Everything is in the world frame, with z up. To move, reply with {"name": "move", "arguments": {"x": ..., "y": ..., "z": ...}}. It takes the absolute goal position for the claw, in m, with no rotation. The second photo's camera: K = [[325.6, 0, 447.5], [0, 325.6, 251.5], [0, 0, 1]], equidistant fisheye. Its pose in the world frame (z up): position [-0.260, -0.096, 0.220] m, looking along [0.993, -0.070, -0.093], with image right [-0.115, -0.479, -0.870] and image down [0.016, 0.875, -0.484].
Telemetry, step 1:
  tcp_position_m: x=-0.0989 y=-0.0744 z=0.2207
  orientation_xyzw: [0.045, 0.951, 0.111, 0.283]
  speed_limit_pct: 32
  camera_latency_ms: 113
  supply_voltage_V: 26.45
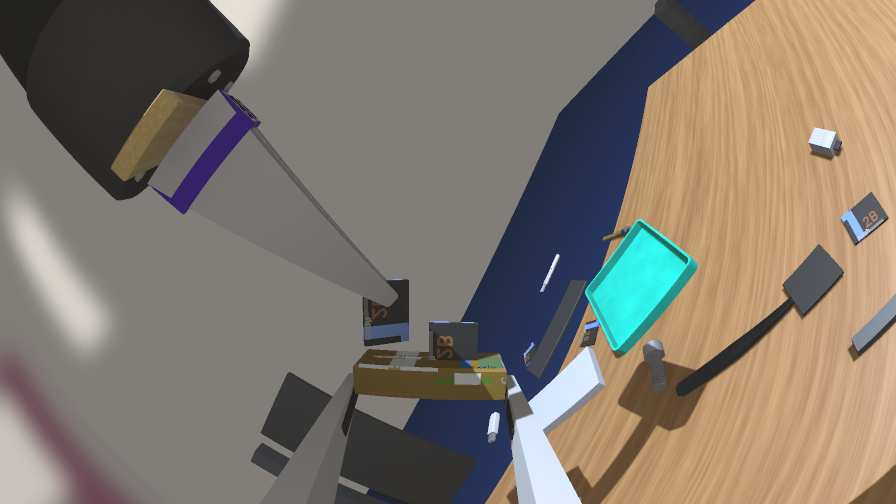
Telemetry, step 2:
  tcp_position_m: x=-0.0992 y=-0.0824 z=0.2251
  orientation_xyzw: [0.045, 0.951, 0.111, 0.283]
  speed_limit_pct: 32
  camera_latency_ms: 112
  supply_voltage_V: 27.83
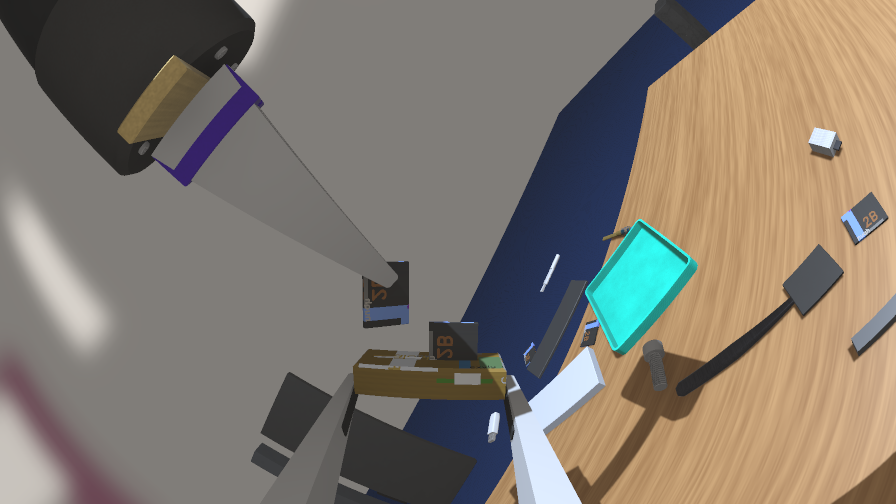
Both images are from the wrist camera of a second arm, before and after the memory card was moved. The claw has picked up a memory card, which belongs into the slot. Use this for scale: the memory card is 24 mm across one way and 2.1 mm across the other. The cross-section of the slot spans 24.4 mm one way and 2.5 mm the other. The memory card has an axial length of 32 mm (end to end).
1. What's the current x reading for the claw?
-0.0992 m
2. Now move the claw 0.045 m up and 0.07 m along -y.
{"name": "move", "arguments": {"x": -0.0992, "y": -0.1524, "z": 0.2701}}
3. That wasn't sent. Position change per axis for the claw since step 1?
x=-0.0003 y=-0.0080 z=0.0044
